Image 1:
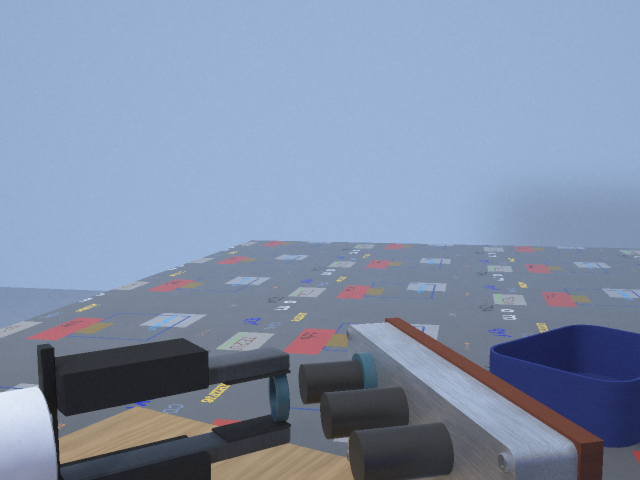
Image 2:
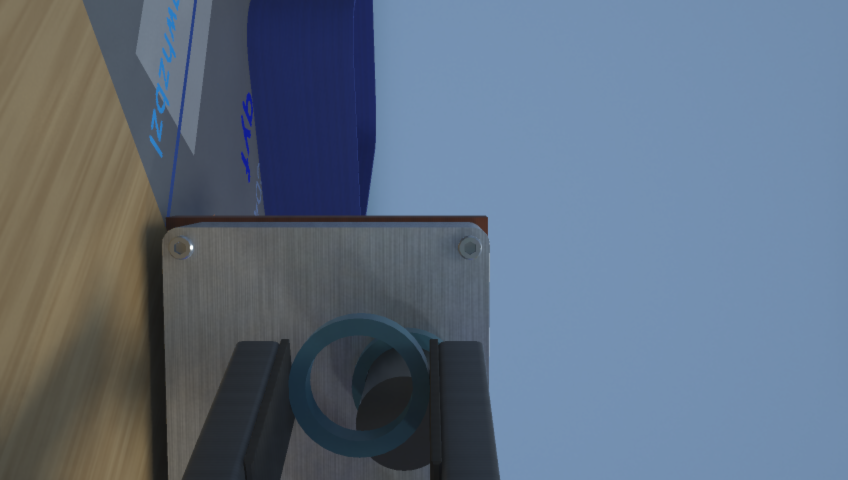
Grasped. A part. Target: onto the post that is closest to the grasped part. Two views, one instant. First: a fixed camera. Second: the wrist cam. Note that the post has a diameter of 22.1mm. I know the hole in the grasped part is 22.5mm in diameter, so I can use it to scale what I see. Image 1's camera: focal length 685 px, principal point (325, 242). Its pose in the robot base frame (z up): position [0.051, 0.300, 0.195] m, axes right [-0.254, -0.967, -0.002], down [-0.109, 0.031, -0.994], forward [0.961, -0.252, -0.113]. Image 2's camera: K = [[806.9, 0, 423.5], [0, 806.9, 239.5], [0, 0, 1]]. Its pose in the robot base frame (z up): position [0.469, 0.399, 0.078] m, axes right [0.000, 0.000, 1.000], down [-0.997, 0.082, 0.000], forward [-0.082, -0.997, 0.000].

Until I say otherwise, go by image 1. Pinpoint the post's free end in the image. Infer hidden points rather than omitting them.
(302, 384)
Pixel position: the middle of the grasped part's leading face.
(284, 393)
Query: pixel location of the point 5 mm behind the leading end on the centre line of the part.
(276, 394)
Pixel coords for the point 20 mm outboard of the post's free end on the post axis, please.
(267, 387)
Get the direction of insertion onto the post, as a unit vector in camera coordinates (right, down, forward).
[0.97, -0.03, 0.25]
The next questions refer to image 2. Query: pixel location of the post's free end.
(404, 423)
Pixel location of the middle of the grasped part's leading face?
(361, 380)
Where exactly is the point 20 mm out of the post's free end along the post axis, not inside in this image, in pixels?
(401, 454)
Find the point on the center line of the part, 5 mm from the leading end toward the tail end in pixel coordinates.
(359, 386)
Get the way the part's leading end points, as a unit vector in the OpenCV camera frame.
[0.01, -0.08, 1.00]
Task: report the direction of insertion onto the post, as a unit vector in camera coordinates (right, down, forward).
[0.00, -0.08, 1.00]
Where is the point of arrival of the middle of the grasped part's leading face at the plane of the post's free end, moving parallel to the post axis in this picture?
(364, 371)
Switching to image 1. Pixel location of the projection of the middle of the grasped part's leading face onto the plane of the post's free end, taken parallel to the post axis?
(298, 392)
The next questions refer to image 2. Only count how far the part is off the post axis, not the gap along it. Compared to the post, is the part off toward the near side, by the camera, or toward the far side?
Toward the near side, 10.4 mm.
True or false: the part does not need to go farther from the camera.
False
